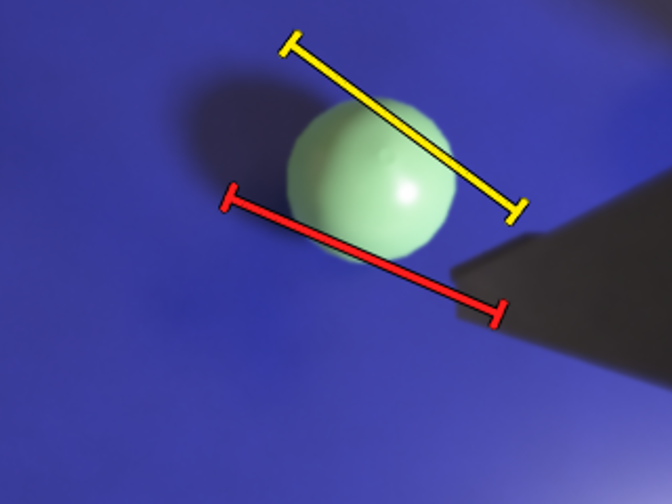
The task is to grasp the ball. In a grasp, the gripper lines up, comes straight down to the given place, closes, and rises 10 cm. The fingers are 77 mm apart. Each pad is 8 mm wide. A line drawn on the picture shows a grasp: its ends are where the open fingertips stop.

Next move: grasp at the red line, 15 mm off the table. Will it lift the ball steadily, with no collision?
No.
